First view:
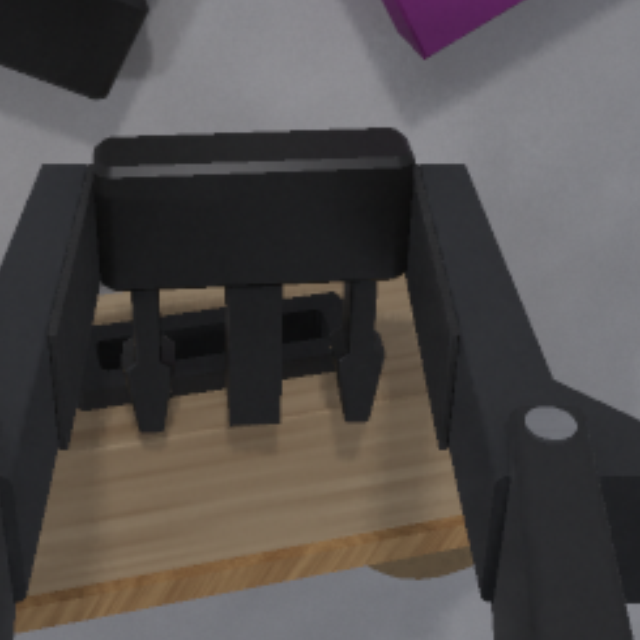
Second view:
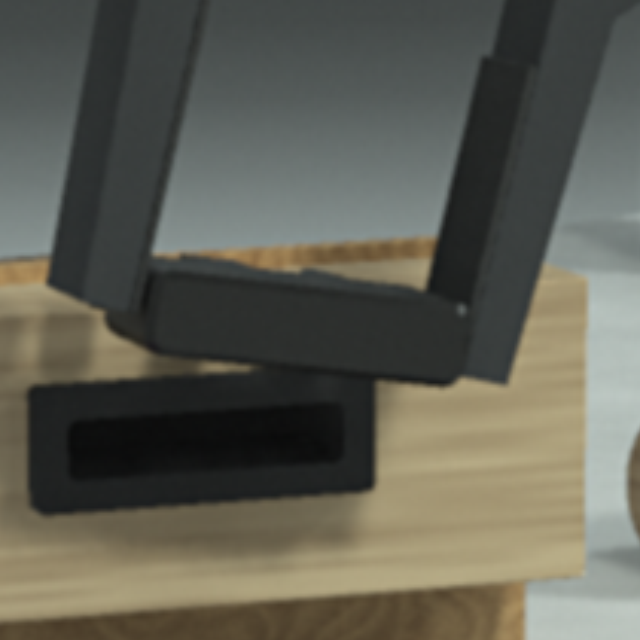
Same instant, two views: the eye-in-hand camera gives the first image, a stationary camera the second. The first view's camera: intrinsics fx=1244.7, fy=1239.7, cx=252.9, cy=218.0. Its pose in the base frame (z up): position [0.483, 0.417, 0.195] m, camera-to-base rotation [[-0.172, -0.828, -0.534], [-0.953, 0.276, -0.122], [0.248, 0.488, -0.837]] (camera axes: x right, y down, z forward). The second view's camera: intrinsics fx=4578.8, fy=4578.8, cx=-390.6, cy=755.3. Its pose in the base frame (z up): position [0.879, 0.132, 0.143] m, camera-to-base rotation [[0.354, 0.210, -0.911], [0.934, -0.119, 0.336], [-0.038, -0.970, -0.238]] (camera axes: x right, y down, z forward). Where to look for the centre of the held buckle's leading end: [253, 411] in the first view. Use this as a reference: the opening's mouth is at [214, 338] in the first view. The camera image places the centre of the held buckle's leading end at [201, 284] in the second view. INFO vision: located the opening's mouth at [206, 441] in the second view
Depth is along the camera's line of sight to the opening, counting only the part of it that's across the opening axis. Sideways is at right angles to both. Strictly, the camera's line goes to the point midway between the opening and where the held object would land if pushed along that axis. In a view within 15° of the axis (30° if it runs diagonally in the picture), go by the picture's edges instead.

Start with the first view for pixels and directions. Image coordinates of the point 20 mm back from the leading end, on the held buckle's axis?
[253, 294]

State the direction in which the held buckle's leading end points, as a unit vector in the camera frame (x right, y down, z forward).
[0.00, 0.86, 0.50]

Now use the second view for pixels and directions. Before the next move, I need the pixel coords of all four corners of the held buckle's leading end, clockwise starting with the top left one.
[83, 241], [326, 270], [317, 326], [74, 298]

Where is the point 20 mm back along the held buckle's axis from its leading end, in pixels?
[251, 305]

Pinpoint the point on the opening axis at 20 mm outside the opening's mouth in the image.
[256, 467]

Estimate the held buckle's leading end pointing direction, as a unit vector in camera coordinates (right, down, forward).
[-0.18, -0.23, 0.96]

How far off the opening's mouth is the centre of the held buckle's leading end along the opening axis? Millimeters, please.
1 mm

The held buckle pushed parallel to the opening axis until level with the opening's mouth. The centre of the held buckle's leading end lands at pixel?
[197, 282]

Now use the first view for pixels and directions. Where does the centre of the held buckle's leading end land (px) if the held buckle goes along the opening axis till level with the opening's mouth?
[253, 418]

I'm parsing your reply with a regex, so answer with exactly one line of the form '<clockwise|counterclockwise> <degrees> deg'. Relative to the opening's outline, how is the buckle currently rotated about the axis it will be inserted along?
clockwise 10 deg

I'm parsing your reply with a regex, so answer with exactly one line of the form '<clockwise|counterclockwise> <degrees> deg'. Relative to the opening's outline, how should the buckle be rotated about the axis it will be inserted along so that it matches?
counterclockwise 10 deg

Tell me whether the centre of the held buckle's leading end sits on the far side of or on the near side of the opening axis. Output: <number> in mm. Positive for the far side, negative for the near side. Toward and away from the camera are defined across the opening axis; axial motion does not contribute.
-20

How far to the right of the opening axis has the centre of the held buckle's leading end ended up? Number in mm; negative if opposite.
+6

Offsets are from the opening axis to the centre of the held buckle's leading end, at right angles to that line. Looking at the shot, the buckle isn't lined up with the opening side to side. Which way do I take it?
Left

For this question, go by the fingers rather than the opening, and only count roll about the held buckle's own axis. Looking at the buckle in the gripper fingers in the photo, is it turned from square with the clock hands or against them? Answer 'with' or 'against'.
against

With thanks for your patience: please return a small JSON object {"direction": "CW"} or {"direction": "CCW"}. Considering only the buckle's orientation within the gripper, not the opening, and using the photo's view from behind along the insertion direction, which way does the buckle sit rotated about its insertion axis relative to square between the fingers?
{"direction": "CCW"}

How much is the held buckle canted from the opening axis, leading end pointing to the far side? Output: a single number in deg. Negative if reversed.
0

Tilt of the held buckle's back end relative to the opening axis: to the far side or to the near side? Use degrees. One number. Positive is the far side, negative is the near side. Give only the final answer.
0
